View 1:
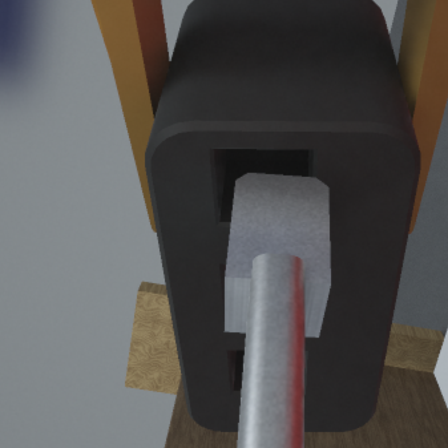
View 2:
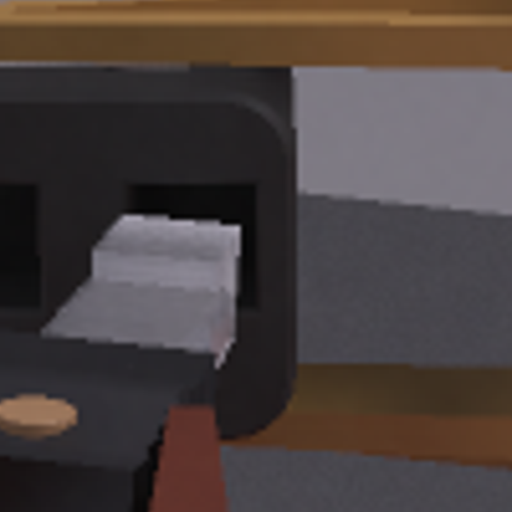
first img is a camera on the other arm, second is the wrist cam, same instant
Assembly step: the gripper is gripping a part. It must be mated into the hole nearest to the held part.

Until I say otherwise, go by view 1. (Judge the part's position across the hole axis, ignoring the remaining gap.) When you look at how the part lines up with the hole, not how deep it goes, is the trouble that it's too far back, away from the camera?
Yes
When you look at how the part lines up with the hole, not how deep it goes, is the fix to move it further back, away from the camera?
No
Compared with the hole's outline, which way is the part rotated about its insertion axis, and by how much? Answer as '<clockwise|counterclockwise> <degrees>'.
clockwise 4
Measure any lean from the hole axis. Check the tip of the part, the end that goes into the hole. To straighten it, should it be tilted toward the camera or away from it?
Away from it
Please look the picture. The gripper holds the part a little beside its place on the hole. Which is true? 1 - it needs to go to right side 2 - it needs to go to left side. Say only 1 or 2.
2
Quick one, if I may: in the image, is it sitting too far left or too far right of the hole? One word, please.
right
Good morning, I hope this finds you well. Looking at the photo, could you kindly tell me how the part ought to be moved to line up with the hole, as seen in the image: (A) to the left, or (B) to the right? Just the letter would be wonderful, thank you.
A
